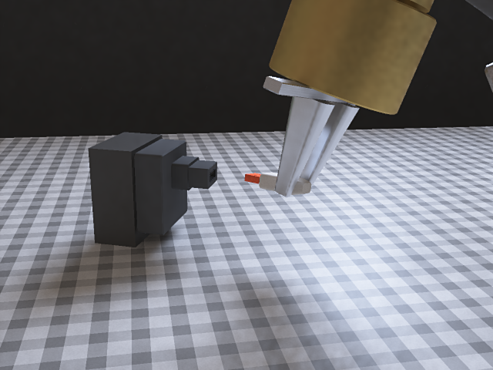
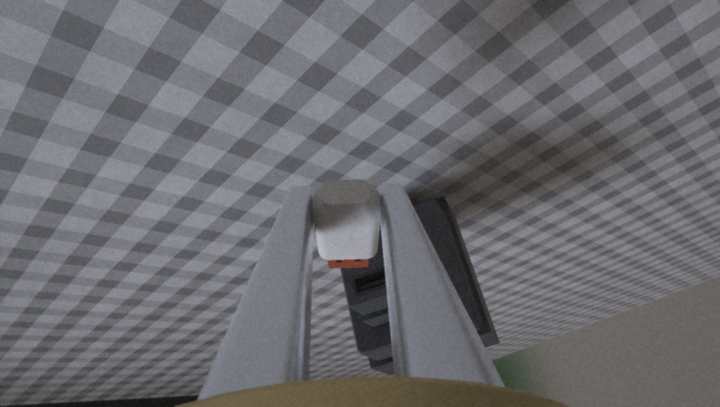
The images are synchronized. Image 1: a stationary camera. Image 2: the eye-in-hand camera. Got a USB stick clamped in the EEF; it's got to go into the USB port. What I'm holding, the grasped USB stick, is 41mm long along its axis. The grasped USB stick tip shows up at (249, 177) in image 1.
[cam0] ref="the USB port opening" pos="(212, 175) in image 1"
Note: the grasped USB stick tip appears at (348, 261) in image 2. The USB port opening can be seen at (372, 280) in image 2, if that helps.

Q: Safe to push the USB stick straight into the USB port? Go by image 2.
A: Not yet. Swing the USB stick's back end 21° left and 4° down in the image, pivoting on its tip. Roll it 10° counterclockwise, as seen from its back end. Shift the USB stick 1.2 mm left and 0.7 mm up in the image. Then guide it straight in.
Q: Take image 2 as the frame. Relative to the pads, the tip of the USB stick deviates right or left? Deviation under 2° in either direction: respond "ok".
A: ok
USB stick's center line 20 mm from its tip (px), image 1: (276, 182)
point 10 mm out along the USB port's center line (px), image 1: (227, 176)
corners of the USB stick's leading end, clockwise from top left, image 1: (244, 174), (255, 173), (254, 179), (244, 181)
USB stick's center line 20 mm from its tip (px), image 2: (347, 231)
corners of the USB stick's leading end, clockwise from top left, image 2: (328, 254), (368, 253), (368, 267), (328, 268)
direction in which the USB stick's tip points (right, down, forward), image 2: [-0.01, 0.49, 0.87]
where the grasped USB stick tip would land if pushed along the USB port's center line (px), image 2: (375, 282)
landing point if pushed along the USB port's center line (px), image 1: (212, 174)
